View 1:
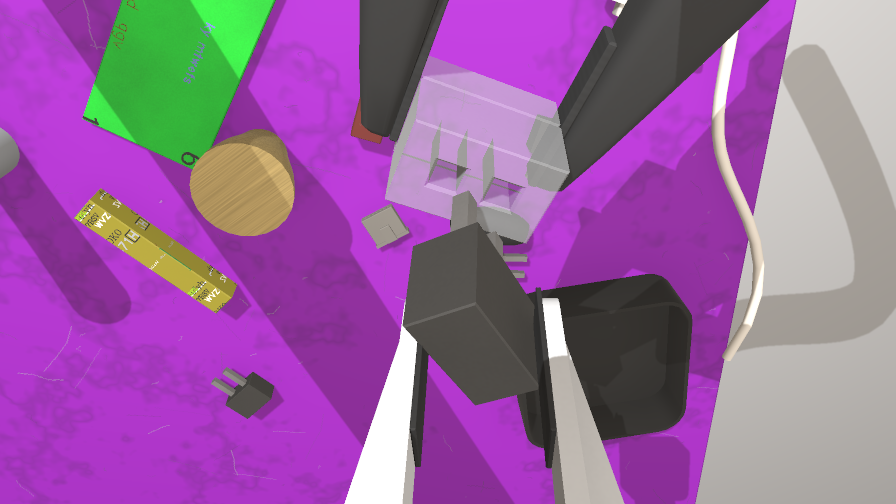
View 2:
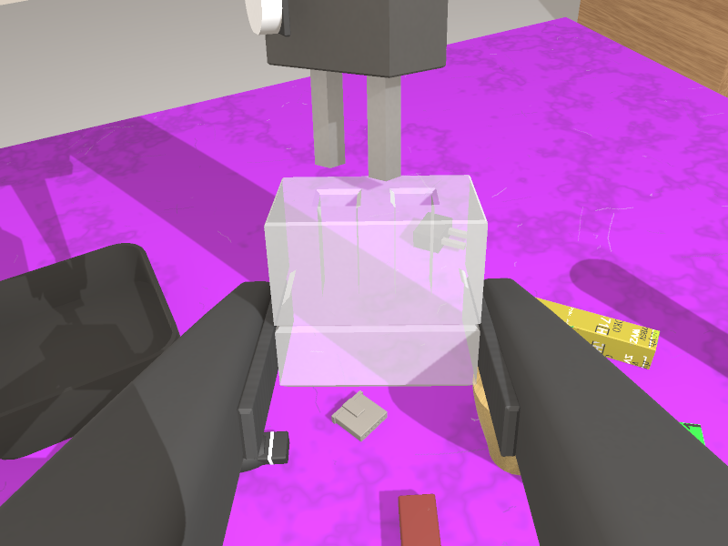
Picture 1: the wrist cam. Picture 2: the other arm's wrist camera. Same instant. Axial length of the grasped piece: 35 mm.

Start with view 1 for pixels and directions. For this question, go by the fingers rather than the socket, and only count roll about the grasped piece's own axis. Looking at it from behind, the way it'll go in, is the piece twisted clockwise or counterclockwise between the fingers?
counterclockwise
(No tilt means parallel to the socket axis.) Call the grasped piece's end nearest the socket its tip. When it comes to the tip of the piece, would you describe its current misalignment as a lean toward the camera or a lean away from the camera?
Toward
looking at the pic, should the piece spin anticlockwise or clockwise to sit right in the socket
anticlockwise
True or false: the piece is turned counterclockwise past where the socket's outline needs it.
False
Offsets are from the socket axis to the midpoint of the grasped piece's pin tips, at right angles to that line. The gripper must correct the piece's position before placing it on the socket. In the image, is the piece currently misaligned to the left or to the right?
To the right
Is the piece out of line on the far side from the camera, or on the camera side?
On the far side from the camera, 6.5 mm.
